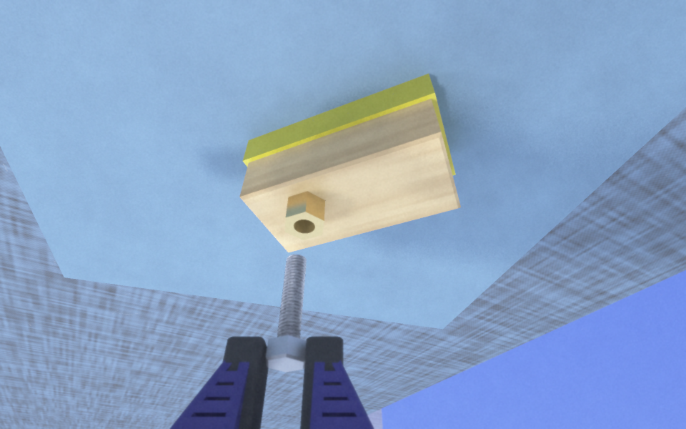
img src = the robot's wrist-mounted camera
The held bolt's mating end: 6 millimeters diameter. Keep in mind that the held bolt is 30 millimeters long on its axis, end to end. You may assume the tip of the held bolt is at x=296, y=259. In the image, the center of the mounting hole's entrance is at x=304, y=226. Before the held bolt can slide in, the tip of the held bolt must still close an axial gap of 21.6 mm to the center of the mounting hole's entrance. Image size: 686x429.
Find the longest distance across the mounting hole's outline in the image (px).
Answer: 22 px
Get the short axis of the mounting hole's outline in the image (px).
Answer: 14 px
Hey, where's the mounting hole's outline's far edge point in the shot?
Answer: x=303, y=233
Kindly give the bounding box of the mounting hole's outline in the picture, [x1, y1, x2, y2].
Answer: [293, 219, 315, 233]
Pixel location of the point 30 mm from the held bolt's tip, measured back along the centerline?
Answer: x=285, y=363
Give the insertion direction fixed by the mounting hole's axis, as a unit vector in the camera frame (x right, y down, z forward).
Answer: [0.00, -0.74, 0.67]
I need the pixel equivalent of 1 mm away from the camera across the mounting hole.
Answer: 1.8
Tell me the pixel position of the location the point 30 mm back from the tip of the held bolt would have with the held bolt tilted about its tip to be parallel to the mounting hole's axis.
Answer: x=285, y=363
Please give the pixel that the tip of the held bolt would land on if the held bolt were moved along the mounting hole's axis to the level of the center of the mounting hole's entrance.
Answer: x=302, y=205
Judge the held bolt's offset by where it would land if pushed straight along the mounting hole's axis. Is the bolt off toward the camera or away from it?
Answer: toward
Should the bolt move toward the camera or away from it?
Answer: away
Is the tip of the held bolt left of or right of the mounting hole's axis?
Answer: left
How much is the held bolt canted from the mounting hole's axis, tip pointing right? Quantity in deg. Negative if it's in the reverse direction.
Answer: 0
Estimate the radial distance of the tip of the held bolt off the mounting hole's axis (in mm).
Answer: 10.5 mm
